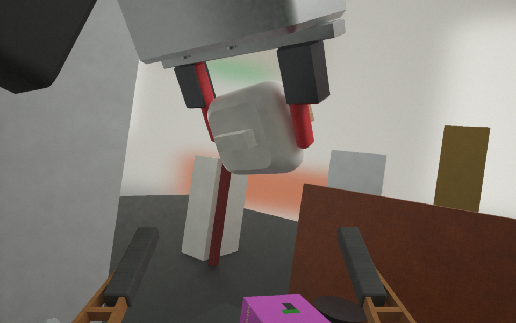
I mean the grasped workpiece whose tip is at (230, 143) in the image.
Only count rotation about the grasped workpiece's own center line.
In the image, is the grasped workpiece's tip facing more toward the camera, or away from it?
toward

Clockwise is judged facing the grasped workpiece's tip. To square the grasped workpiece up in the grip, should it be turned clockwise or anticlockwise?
clockwise
